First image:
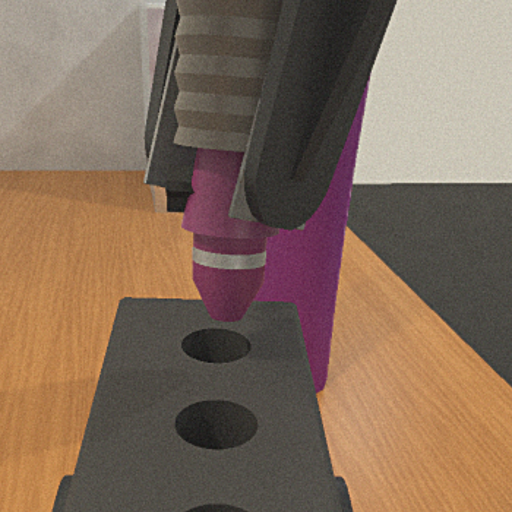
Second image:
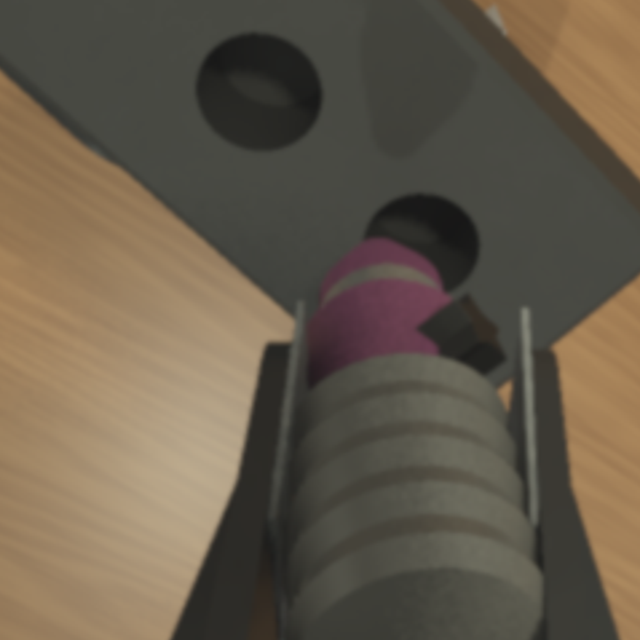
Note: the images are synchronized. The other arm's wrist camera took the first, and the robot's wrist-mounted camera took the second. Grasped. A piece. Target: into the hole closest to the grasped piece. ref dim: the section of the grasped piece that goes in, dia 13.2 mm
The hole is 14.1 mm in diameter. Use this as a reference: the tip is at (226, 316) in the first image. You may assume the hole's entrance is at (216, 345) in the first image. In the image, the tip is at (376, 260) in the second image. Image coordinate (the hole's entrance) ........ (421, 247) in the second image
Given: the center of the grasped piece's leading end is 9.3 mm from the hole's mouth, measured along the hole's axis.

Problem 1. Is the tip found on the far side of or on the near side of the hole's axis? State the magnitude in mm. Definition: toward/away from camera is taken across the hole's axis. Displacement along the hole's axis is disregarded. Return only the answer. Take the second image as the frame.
near side, 2.5 mm

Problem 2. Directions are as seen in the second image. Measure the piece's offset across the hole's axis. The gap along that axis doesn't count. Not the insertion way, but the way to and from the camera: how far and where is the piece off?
2.5 mm too close to the camera

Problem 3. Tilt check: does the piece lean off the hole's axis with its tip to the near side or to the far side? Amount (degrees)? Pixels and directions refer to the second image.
near side, 8°

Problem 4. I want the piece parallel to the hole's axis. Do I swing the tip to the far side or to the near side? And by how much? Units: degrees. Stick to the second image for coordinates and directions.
far side, 8°

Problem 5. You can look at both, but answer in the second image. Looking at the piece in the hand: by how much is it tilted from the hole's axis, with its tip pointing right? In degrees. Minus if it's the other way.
-6
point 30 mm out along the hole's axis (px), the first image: (219, 198)
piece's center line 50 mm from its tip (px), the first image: (241, 12)
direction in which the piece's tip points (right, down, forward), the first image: [-0.07, 0.91, 0.41]
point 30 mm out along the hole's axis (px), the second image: (419, 378)
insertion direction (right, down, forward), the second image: [-0.08, -0.38, 0.92]
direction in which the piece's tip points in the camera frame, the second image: [-0.18, -0.51, 0.84]
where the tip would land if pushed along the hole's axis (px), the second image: (380, 226)
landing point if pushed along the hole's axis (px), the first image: (224, 359)

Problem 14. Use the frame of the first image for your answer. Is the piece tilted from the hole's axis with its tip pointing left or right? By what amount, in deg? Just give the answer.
left, 1°

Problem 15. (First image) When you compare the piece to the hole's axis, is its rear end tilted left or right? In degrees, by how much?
right, 1°
